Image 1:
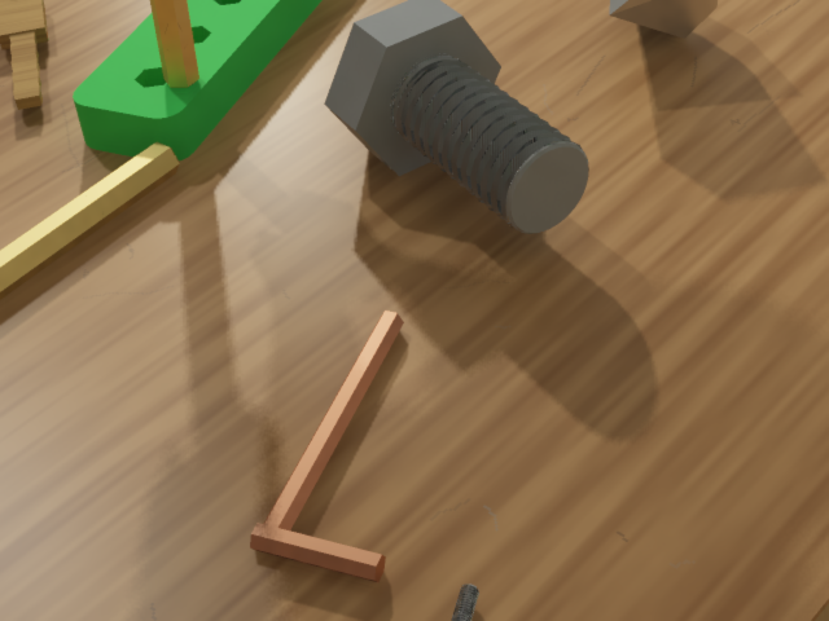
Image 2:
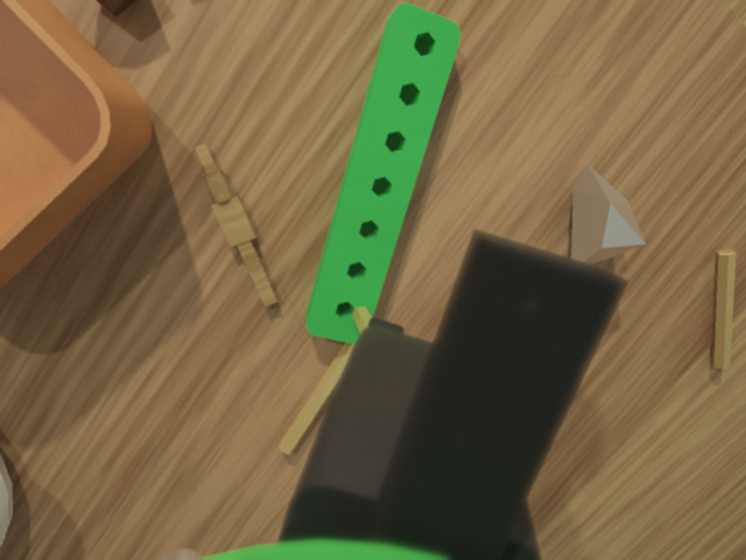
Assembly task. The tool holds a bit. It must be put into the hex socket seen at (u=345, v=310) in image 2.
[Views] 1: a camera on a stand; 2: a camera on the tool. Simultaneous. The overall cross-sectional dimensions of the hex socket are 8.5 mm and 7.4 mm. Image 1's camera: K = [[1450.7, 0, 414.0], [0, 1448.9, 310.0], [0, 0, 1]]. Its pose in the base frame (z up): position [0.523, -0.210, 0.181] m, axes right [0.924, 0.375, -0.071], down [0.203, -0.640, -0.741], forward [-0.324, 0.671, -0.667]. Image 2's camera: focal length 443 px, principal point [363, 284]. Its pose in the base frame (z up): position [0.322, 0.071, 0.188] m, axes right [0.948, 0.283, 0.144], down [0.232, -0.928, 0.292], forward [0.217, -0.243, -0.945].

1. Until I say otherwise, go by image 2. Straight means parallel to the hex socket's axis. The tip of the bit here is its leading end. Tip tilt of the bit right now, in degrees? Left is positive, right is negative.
+2°
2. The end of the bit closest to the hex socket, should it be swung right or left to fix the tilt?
It should be swung right.
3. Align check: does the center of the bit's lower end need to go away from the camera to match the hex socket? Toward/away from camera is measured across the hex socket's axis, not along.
no
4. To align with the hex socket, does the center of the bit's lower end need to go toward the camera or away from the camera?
toward
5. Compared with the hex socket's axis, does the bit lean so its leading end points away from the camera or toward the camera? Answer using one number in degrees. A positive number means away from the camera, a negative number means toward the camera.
+1
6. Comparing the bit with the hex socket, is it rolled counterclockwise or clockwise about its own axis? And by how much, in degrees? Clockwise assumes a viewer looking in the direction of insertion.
clockwise, 11°
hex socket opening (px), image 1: [153, 77]
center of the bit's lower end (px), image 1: [182, 80]
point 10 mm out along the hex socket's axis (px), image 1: [144, 37]
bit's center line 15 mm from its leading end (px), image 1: [171, 18]
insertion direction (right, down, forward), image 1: [0.07, 0.74, 0.67]
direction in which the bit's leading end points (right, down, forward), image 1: [0.05, 0.76, 0.64]
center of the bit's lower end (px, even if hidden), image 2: [360, 314]
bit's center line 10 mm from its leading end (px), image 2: [364, 322]
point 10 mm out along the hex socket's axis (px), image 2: [347, 319]
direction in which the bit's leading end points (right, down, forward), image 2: [-0.17, -0.26, 0.95]
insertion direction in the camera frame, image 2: [-0.14, -0.29, 0.95]
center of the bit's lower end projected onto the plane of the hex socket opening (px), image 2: [360, 313]
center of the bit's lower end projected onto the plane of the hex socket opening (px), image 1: [182, 81]
